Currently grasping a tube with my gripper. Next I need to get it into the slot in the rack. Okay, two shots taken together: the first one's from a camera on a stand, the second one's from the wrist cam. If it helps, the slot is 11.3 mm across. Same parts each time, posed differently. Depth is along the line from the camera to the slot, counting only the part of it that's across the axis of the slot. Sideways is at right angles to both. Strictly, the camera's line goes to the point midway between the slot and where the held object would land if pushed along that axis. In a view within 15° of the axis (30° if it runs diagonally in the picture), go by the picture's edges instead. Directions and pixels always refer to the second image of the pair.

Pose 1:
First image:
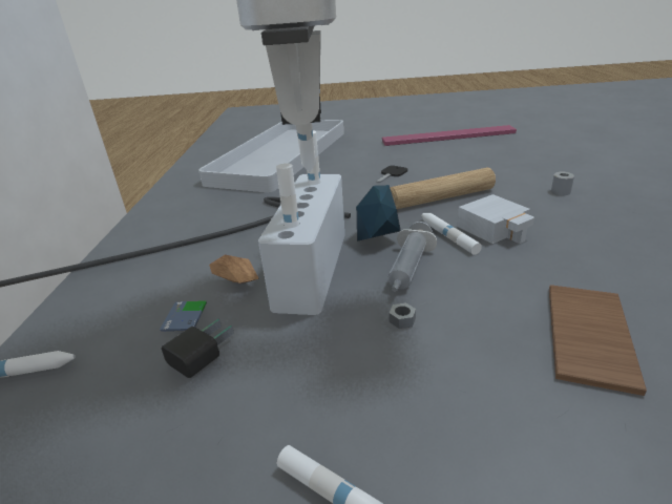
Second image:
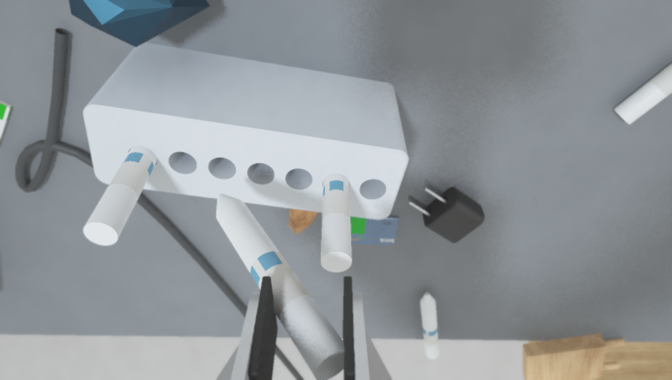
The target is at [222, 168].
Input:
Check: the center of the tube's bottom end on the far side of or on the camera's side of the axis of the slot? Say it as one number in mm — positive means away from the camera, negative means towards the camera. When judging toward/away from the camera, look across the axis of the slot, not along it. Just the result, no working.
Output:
-7
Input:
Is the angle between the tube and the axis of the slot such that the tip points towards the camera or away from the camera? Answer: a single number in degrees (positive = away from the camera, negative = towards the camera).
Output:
14

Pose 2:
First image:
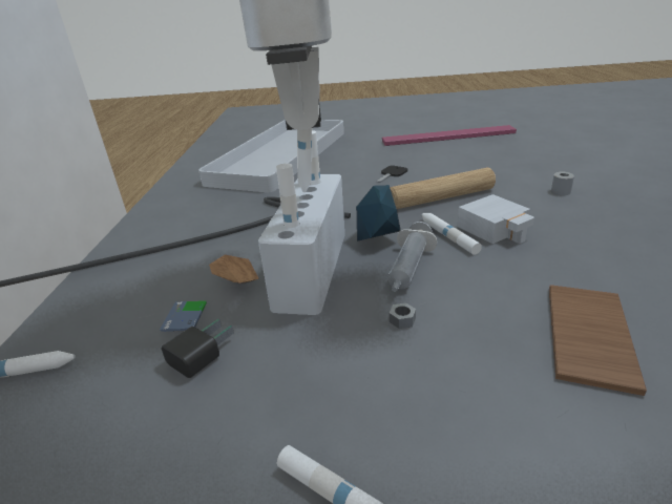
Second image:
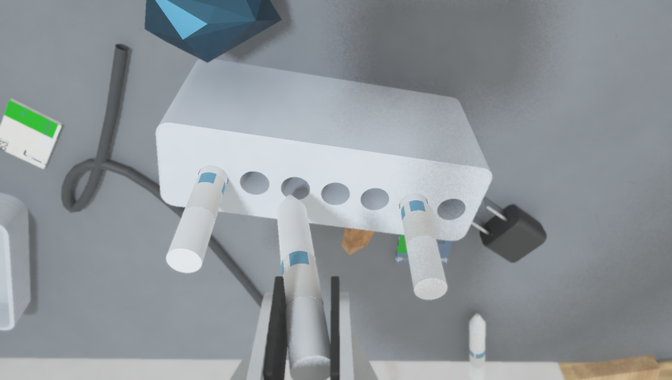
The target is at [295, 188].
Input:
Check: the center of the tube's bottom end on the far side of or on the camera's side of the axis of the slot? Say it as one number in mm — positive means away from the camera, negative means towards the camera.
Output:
1
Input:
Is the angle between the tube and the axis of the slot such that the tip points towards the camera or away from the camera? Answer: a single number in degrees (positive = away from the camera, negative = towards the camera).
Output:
8

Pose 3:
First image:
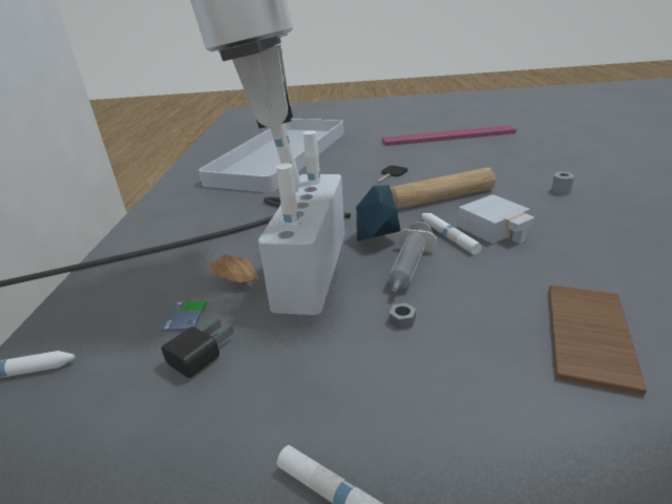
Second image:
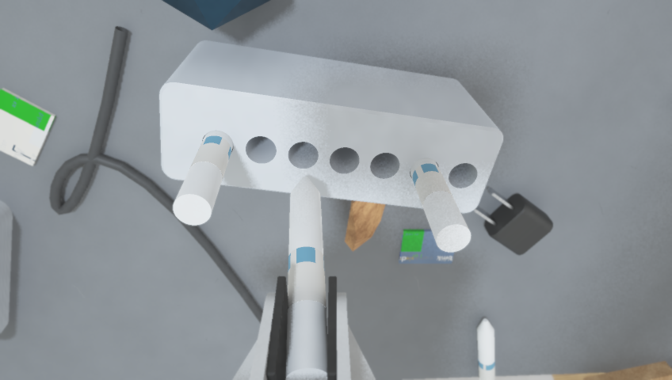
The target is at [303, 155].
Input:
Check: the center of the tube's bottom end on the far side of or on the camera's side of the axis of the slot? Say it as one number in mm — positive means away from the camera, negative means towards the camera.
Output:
7
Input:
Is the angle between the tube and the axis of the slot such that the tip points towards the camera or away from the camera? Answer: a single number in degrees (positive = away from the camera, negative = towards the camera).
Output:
-9

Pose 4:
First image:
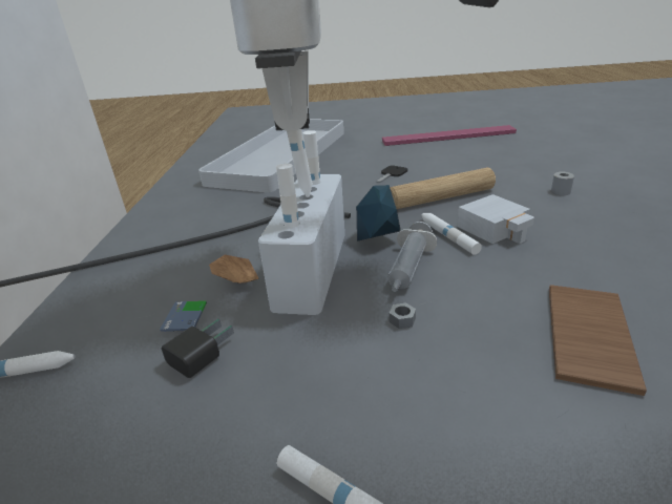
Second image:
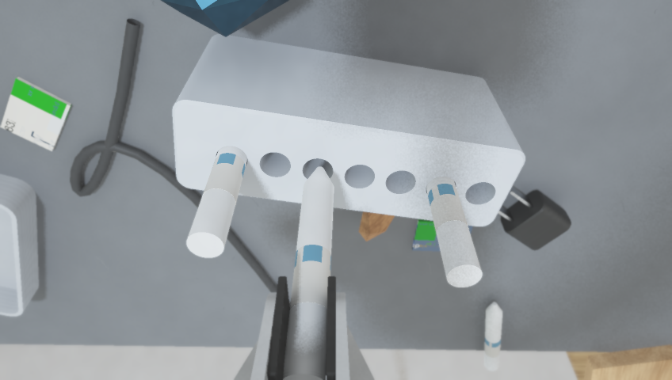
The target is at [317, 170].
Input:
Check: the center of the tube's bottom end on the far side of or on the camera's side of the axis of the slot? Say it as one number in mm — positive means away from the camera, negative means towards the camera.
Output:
-2
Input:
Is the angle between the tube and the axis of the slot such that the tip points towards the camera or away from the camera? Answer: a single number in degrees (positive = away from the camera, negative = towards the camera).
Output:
-6
